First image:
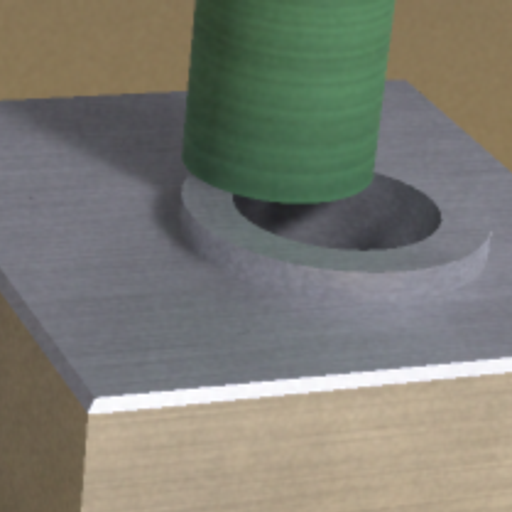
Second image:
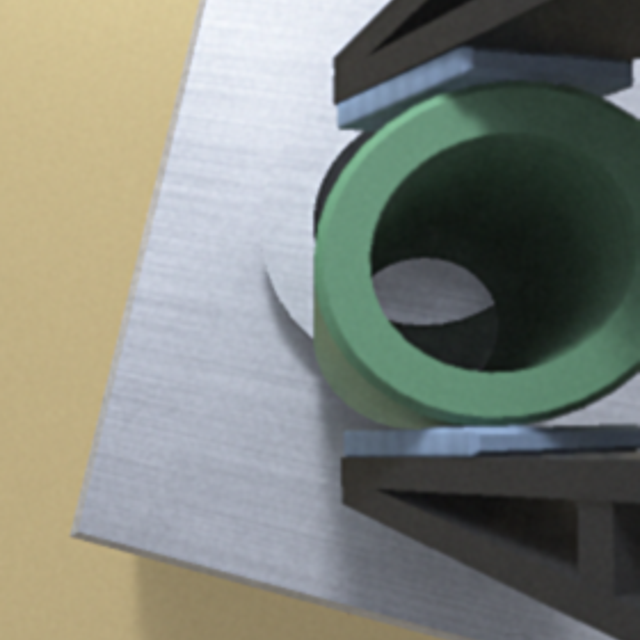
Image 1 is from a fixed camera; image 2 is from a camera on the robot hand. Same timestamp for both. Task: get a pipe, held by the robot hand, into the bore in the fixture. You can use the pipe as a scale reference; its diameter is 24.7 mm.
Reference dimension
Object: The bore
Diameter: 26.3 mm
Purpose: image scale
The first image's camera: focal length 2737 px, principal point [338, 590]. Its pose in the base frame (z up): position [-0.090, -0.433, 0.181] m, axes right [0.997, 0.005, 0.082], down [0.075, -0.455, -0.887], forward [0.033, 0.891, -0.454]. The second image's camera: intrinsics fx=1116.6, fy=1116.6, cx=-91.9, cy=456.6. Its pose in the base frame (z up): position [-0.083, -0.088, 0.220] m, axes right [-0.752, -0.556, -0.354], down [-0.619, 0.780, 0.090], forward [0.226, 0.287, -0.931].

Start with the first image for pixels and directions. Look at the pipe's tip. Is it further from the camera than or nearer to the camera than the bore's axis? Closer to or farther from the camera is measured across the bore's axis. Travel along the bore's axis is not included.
Further
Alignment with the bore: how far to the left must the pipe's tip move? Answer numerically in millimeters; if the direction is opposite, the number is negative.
-8
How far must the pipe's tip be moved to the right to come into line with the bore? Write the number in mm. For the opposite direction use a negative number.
8
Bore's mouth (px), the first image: [337, 206]
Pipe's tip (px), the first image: [277, 164]
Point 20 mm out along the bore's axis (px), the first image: [355, 52]
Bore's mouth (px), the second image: [427, 216]
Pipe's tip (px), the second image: [420, 328]
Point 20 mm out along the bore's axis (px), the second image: [446, 181]
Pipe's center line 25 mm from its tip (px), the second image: [442, 306]
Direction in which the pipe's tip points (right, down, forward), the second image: [0.34, -0.02, 0.94]
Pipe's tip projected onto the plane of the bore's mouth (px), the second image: [420, 328]
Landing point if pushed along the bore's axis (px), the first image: [277, 165]
